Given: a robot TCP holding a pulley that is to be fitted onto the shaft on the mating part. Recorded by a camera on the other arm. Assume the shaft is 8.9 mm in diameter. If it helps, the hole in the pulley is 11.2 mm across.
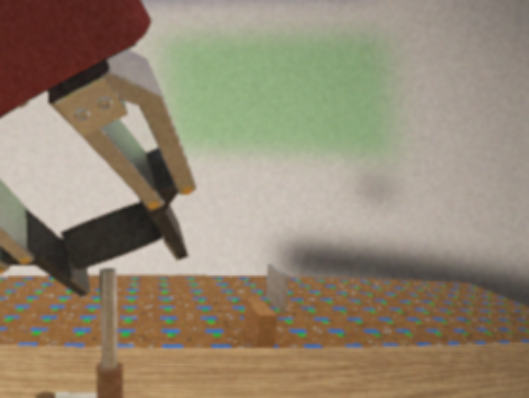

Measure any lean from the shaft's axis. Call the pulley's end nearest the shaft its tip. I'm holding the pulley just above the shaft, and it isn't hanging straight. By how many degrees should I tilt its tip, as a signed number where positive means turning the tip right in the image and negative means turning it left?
-19°
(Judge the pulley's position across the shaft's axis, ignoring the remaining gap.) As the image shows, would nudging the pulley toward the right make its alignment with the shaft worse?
Yes
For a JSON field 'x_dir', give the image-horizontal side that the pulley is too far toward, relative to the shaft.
right
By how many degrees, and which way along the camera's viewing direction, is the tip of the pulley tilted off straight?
4° toward the camera
